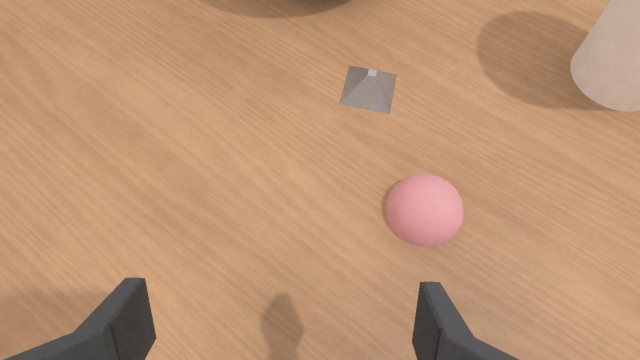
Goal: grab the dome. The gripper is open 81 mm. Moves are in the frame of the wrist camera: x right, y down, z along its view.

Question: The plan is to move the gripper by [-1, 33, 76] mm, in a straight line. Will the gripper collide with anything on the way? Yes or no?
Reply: Yes
